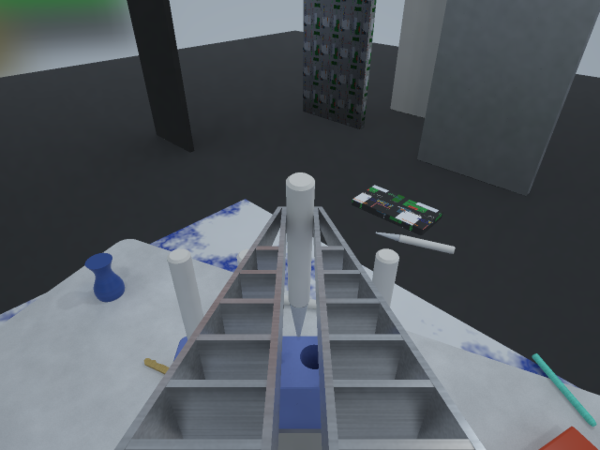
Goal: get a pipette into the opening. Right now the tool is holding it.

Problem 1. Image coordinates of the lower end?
(298,335)
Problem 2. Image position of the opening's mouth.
(314,356)
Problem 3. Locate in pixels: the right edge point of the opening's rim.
(328,356)
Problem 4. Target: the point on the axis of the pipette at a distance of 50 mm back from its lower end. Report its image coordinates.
(299,270)
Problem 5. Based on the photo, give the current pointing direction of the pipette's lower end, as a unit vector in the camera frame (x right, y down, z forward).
[-0.01, 0.72, 0.69]
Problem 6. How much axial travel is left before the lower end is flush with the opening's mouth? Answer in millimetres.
12 mm
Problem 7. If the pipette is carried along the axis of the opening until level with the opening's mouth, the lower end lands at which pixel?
(298,350)
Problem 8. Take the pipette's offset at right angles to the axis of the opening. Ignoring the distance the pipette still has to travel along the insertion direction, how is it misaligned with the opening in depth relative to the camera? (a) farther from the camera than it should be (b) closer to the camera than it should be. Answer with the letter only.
a
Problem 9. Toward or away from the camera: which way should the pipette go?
Toward the camera
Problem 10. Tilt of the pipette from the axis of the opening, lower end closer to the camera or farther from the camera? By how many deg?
farther, 9°
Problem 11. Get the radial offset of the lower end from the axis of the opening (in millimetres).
9 mm
